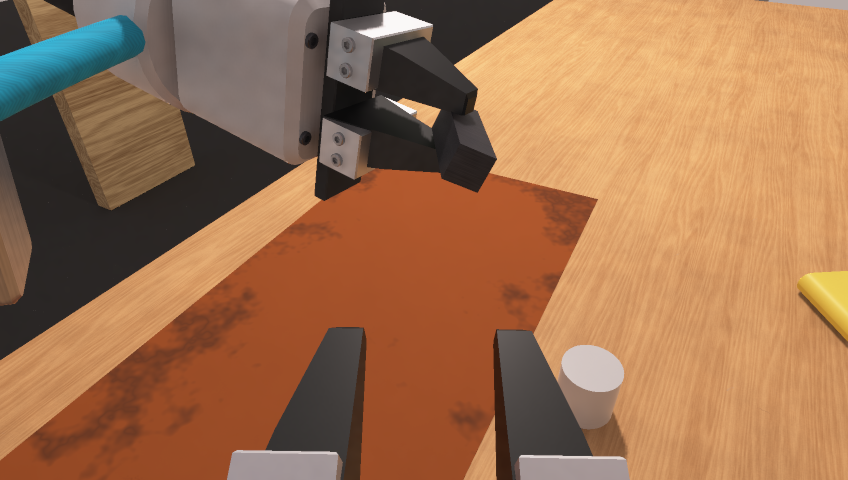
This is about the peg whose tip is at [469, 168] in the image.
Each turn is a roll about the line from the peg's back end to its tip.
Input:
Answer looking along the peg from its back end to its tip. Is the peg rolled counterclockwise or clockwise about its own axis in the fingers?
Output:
Counterclockwise
